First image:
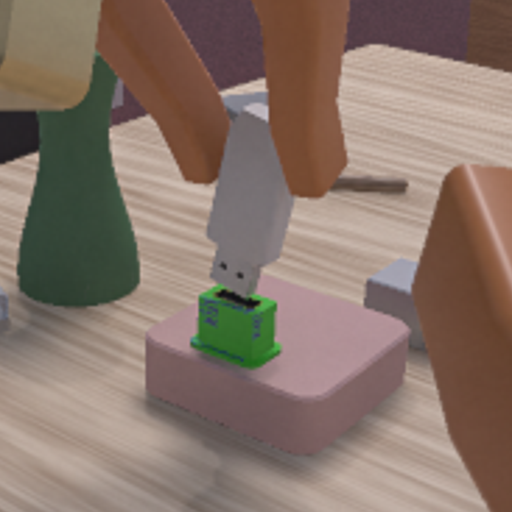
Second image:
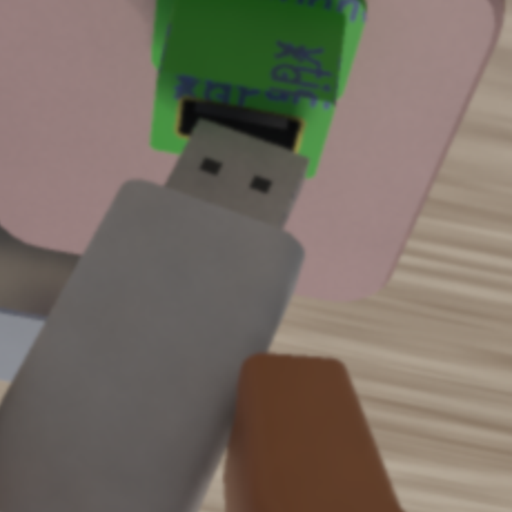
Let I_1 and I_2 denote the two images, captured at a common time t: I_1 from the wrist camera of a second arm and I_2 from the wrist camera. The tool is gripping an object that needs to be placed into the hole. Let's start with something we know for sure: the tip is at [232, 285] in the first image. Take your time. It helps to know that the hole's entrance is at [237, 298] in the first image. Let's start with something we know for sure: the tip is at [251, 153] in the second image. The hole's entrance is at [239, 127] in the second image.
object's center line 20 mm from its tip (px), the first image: [248, 220]
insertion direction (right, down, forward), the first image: [0.01, 0.88, 0.47]
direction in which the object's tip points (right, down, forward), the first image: [-0.16, 0.79, 0.59]
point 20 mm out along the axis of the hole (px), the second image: [212, 280]
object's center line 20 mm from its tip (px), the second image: [180, 297]
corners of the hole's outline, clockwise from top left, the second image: [182, 97], [302, 120], [293, 155], [177, 134]
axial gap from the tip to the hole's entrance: 3.2 mm
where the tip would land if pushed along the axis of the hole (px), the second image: [255, 129]
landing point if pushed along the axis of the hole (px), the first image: [231, 297]
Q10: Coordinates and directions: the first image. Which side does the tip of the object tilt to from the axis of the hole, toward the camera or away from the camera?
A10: away
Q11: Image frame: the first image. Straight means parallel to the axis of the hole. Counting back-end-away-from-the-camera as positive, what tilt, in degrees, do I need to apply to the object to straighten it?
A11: 7.7 degrees
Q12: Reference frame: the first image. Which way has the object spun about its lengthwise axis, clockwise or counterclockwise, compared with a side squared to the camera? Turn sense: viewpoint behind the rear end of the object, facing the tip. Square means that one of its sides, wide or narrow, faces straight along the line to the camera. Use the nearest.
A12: clockwise
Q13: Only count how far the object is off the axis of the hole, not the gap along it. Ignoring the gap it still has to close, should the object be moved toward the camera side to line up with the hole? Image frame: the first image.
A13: Yes
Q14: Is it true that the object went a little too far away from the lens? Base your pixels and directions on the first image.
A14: Yes
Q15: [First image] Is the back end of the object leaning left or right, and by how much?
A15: Right, 10.1°
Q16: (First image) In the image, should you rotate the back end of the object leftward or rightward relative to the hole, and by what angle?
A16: Leftward, 10.1°
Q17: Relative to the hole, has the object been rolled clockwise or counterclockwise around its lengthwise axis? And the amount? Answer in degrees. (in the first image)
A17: 0.7° counterclockwise
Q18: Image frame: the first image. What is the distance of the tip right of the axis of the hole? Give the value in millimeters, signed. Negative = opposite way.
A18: -1.5
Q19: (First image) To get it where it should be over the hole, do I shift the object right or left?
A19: right
